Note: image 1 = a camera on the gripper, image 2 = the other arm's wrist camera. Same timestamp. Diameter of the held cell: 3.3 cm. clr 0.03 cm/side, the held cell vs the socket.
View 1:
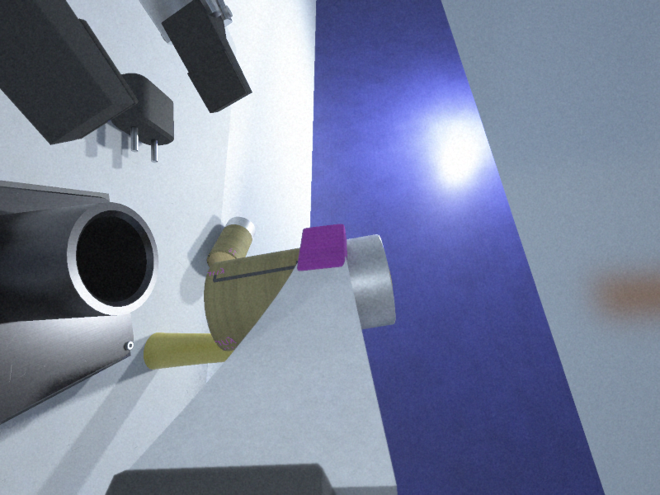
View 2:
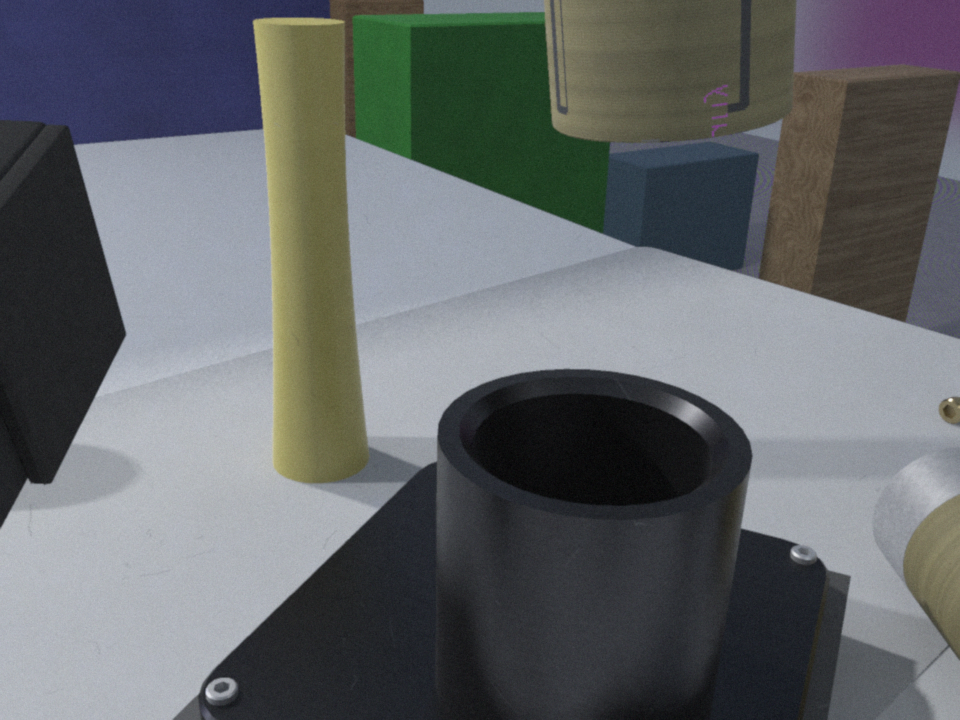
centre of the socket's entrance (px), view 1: (120, 258)
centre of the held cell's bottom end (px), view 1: (223, 305)
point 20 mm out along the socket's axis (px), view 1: (167, 254)
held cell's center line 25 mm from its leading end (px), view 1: (289, 294)
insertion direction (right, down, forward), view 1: [-0.99, 0.08, 0.14]
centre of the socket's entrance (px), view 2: (592, 432)
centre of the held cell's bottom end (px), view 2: (669, 116)
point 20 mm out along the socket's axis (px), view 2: (603, 299)
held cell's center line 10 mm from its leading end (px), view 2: (668, 42)
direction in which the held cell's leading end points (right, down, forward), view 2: [0.10, 0.90, 0.43]
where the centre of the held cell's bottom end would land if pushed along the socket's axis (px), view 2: (642, 378)
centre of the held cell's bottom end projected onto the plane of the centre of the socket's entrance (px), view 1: (125, 312)
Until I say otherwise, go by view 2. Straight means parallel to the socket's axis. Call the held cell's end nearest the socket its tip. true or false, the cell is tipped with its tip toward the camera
false
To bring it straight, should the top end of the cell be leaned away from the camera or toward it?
Lean it 3 degrees away from the camera.
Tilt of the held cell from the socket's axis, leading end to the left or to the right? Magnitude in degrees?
right, 7°
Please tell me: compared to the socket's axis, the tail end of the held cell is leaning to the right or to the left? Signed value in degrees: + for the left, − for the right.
7
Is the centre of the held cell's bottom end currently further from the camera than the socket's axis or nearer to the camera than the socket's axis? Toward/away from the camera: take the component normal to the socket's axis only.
further
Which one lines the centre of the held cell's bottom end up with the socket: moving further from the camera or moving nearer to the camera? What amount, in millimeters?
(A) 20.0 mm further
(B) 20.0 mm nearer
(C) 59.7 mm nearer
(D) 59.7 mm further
B
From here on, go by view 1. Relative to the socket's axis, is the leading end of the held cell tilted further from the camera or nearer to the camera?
nearer
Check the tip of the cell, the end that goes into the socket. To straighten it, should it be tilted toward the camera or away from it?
Away from it
